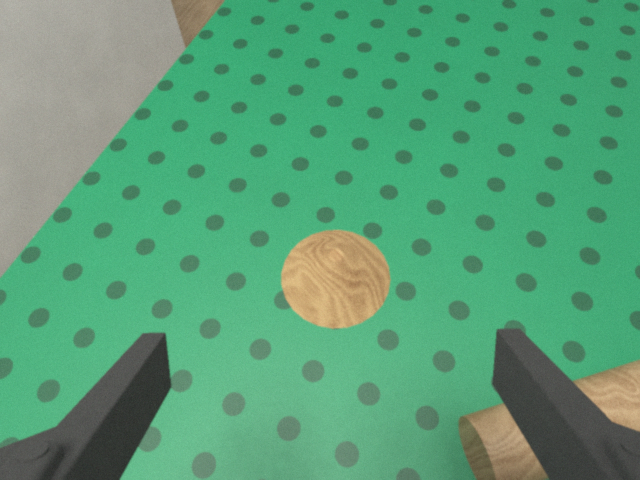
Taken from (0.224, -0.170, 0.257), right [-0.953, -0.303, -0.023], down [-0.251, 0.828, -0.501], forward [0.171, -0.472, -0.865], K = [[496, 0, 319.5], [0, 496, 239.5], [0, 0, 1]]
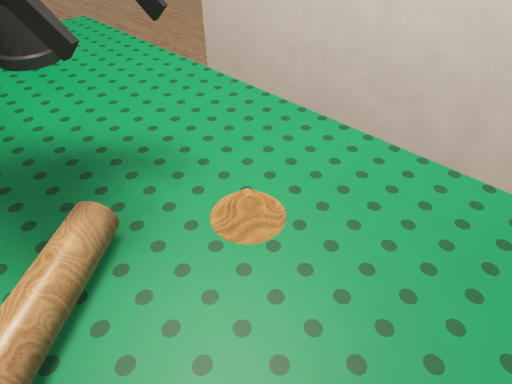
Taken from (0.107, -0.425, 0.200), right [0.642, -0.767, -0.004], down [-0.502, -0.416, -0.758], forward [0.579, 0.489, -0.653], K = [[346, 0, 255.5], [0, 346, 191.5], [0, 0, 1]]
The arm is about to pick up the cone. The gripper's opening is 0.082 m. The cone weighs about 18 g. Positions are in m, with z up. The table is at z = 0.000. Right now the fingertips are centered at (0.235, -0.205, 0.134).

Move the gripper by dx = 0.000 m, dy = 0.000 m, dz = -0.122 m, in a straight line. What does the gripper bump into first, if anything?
Nothing

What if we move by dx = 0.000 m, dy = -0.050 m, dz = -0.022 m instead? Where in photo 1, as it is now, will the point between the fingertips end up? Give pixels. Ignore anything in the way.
(374, 237)

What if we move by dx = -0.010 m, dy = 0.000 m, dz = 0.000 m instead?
(370, 371)
